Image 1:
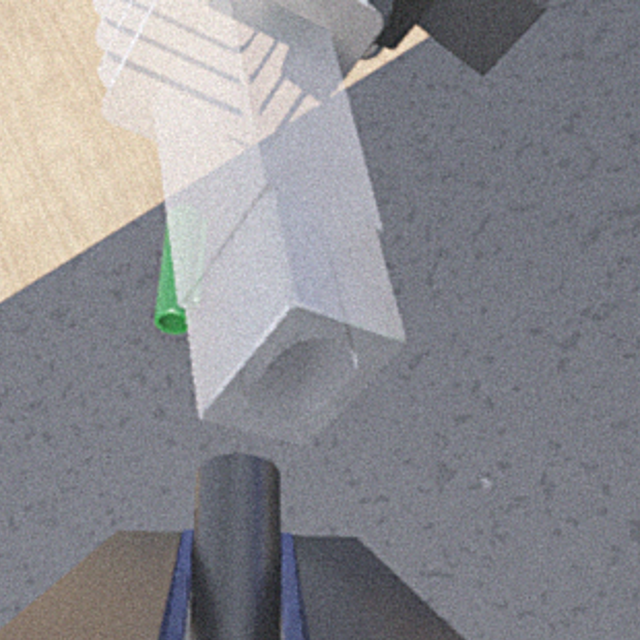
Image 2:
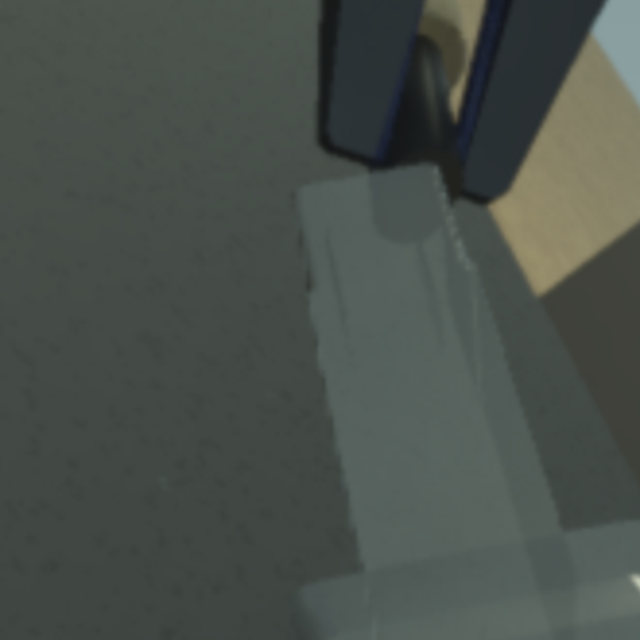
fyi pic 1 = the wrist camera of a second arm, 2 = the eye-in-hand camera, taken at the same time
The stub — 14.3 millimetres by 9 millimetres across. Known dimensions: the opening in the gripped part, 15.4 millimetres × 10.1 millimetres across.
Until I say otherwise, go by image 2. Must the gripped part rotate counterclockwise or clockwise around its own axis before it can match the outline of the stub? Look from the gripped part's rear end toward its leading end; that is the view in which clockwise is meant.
Clockwise

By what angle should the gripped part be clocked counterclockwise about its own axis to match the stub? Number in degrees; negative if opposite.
-29

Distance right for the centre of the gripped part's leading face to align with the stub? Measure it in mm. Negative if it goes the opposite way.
6

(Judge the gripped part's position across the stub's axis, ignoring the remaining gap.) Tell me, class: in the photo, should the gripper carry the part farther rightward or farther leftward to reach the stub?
It should carry it farther rightward.

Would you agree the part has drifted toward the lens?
Yes

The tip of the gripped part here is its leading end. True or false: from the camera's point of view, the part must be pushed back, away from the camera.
True

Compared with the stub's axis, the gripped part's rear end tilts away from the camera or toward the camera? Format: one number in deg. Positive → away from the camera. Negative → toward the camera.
6

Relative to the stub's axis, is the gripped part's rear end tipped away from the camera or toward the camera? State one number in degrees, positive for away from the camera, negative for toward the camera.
6
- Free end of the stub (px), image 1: [238, 489]
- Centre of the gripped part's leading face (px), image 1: [300, 382]
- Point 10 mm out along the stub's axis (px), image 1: [239, 413]
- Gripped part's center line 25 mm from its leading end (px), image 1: [271, 231]
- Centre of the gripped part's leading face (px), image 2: [372, 245]
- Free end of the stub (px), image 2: [418, 198]
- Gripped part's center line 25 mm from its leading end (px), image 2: [411, 396]
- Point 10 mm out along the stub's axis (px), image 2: [424, 242]
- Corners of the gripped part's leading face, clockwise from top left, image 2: [289, 186], [436, 160], [447, 300], [313, 326]
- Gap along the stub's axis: 15 mm
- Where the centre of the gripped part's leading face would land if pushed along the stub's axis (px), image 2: [366, 179]
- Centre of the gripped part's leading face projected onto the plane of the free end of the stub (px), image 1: [302, 490]

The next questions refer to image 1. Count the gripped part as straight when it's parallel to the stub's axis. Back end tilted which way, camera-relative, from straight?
Away from the camera.
